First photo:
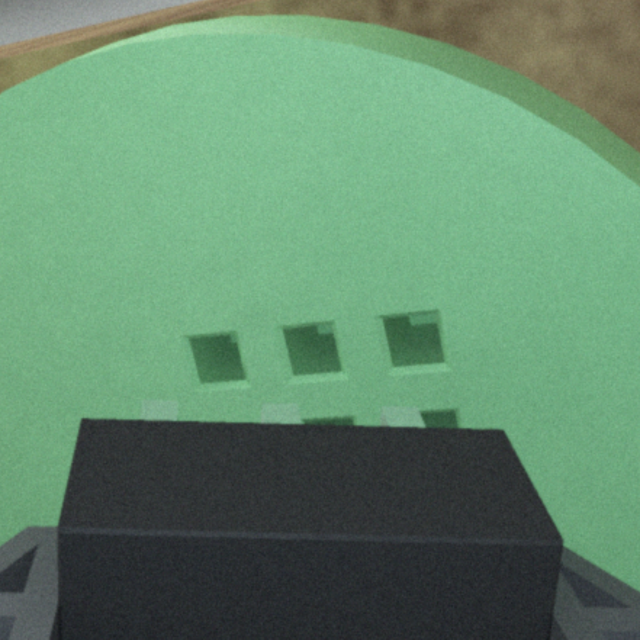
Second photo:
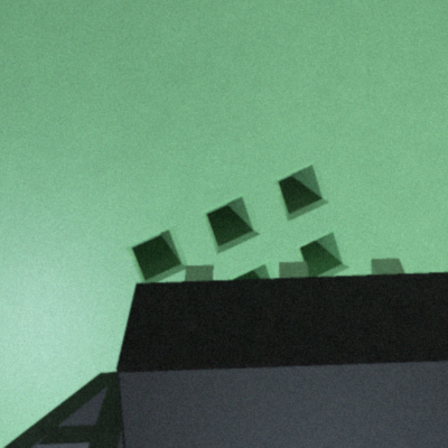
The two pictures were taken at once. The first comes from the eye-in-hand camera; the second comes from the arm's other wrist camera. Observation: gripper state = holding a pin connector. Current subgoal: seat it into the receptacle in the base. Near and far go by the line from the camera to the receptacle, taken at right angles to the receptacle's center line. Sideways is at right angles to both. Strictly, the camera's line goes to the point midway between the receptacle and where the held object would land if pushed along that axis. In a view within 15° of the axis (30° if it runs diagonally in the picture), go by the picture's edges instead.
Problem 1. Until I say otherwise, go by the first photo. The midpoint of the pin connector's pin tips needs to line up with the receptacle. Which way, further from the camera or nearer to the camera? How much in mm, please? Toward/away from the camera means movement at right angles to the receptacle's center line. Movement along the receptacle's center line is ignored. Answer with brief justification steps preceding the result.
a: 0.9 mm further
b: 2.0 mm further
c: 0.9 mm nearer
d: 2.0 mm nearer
The first photo: leading end at (276, 472), receptacle at (321, 399)
The second photo: leading end at (293, 315), receptacle at (243, 257)
Let g be the gap along the axis, d the offset away from the first photo's camera, and s the offset to the right in the first photo
s ≈ -0.6 mm
In the first photo it looks 8.7 mm out along the axis: 0.5 g + 0.87 d = 8.7
In the second photo it looks 10.1 mm out along the axis: 0.49 g - 0.47 d - 0.73 s = 10.1
Solving: g = 18.9 mm, d = -0.9 mm
Answer: a

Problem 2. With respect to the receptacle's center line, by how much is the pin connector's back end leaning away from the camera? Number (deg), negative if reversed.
-9

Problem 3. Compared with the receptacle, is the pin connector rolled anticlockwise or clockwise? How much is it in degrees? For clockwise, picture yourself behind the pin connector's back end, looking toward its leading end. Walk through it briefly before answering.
Across its leading end, its midline runs from (140, 469) to (410, 476)
Matched to the receptacle, that would run from (145, 501) to (408, 443)
So it's rolled about 16° clockwise
Answer: 16° clockwise

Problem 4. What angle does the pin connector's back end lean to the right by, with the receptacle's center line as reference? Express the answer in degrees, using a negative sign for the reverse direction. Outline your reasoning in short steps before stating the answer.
Leading end at (276, 472)
20 mm back along its center line: (290, 591)
If it were straight, that would be at (213, 588)
The difference has a component of 69.5 px to the right
At about 11.86 px/mm, that's 69.5 / 11.86 = 5.9 mm
Its back end leans asin(5.9 / 20) = 17° that way, so its leading end points to the left
Answer: 17
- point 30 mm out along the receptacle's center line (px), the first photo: (246, 541)
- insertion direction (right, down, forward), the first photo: [0.33, -0.30, 0.90]
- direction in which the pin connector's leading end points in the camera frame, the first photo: [0.00, -0.29, 0.96]
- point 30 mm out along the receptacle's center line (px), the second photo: (327, 349)
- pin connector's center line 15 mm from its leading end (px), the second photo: (301, 380)
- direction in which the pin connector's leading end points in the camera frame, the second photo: [0.00, -0.29, 0.96]
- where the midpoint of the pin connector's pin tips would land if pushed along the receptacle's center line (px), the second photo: (245, 262)
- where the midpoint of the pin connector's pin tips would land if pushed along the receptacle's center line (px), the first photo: (319, 392)

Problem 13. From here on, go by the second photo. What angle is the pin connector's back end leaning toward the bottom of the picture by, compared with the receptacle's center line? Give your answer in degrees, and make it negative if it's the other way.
3

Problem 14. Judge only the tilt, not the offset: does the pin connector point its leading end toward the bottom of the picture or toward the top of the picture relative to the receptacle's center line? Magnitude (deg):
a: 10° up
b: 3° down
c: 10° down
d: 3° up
d
